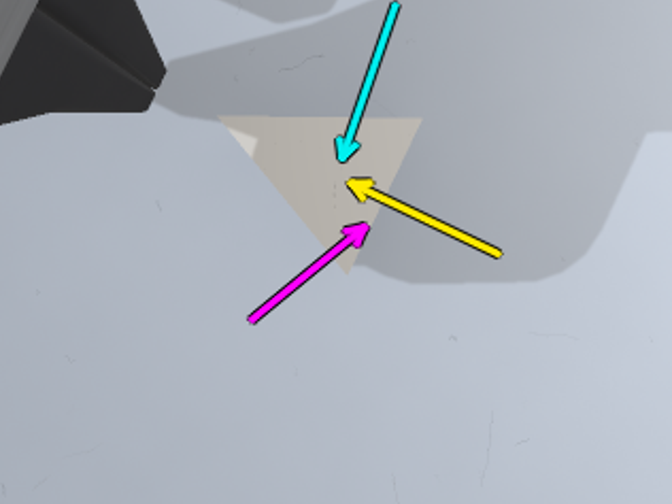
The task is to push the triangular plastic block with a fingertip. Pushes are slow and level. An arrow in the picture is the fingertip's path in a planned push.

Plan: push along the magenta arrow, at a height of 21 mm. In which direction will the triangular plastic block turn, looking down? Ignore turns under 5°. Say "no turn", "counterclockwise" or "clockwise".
counterclockwise

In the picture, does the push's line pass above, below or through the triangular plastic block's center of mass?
Below it

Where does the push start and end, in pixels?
From (252, 319) to (364, 227)
